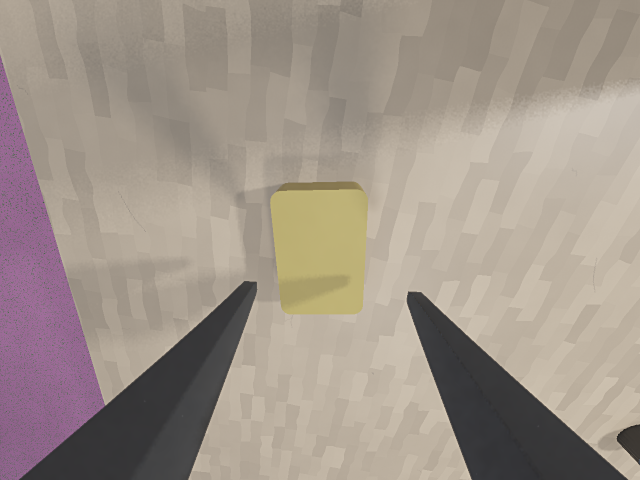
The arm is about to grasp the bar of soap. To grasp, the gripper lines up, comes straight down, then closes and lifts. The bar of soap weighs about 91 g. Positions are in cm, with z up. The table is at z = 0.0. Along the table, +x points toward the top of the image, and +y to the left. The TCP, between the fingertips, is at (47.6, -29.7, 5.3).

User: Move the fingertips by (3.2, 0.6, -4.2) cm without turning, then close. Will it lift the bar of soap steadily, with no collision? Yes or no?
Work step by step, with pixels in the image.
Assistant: Open fingertips: (260, 204) and (385, 211)
Their height above the table: 1.2 cm
Way in: clear.
The fingers overlap it by 1.3 cm from their tips.
Width at the pads: 5.4 cm
Once gripped, the pads press on it head-on.
Weight: about 91 g
Center of mass: (320, 250), 2.9 cm horizontally from the middle of where it's gripped
The pads can hold that.
Answer: Yes
